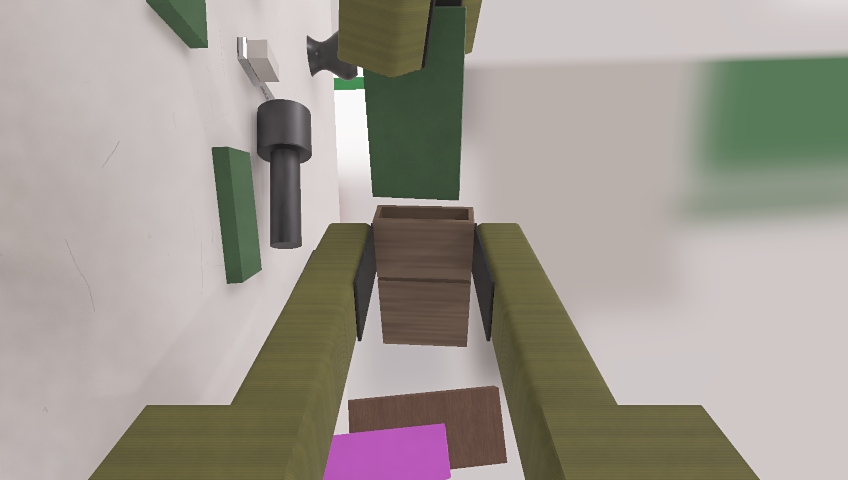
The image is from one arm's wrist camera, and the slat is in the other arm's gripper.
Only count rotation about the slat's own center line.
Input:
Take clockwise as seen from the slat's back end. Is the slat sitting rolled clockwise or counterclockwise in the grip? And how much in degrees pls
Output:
24 degrees counterclockwise

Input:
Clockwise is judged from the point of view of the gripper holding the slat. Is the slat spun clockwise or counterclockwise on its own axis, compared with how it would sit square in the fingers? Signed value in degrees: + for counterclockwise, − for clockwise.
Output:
24
